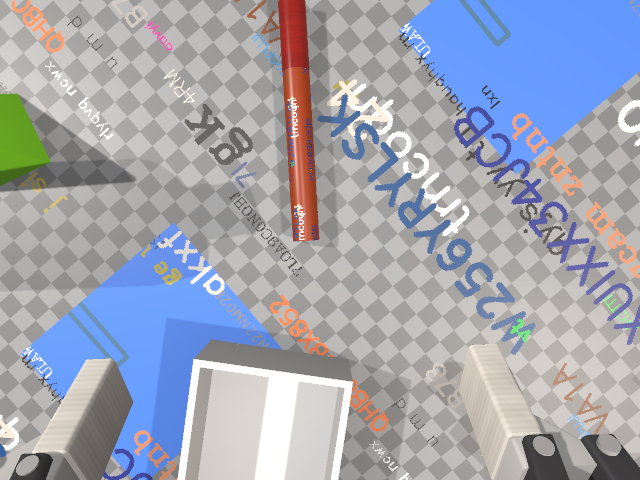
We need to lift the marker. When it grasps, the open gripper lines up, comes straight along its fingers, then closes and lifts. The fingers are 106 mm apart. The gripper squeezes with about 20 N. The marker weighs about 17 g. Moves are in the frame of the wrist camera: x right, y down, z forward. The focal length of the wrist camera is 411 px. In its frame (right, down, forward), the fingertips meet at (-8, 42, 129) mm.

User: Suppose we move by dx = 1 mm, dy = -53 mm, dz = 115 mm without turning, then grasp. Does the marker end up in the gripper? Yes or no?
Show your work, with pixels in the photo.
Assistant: Open fingertips: (219, 225) and (397, 218)
Their height above the table: 12 mm
Way in: clear.
The fingers overlap it by 9 mm from their tips.
Width at the pads: 15 mm
Once gripped, the pads press on it head-on.
Weight: about 17 g
Center of mass: (299, 122)
The pads can hold that.
Answer: Yes

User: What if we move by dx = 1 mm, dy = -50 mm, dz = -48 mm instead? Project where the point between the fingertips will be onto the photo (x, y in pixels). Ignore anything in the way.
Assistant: (281, 201)

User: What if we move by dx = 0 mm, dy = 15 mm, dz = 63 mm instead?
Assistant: (302, 362)
